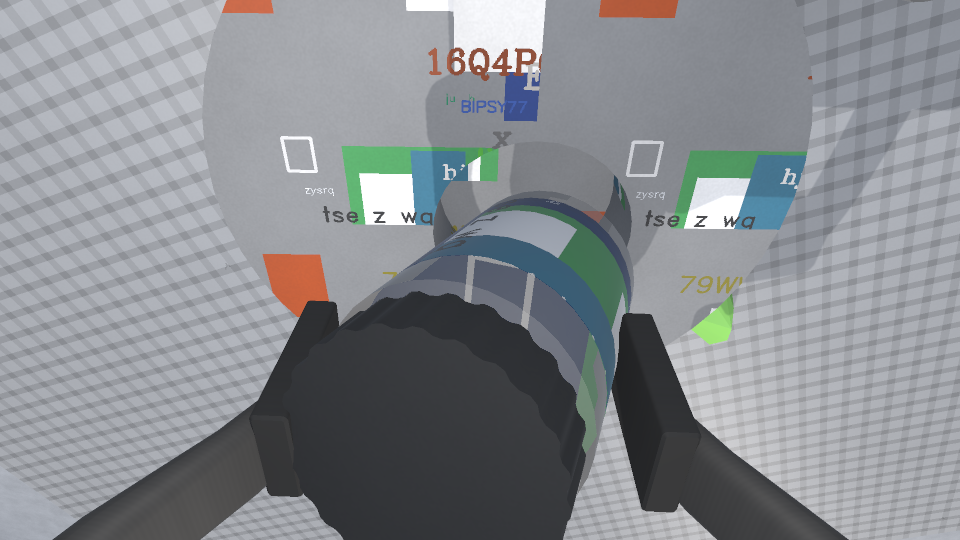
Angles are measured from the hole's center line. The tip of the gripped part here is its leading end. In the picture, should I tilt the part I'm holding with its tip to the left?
Yes
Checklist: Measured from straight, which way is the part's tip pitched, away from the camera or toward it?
The tip is pitched 19° away from the camera.
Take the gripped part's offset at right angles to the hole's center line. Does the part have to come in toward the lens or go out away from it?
in
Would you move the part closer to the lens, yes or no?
Yes
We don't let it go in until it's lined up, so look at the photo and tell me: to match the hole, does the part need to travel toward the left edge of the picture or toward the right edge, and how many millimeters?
Toward the left edge, 2.0 mm
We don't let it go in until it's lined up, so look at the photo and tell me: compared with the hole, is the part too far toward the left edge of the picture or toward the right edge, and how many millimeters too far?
Toward the right edge, 2.0 mm
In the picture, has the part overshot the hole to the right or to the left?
It has overshot to the right.
